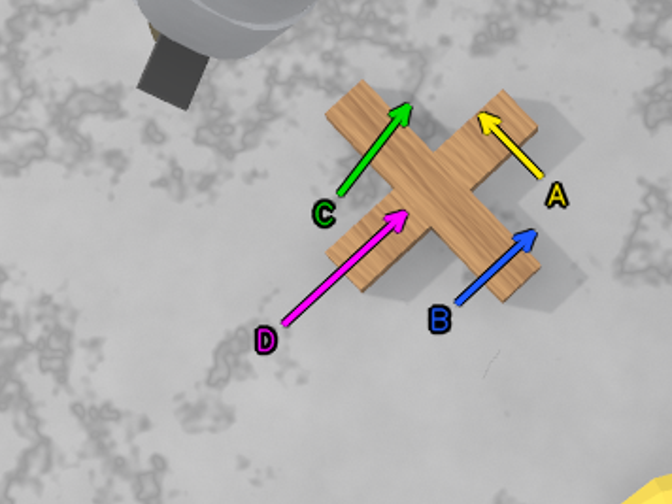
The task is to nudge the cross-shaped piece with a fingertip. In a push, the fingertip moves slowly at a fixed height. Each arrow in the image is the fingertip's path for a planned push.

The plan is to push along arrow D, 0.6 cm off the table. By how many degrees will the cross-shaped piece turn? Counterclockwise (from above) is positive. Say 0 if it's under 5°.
0
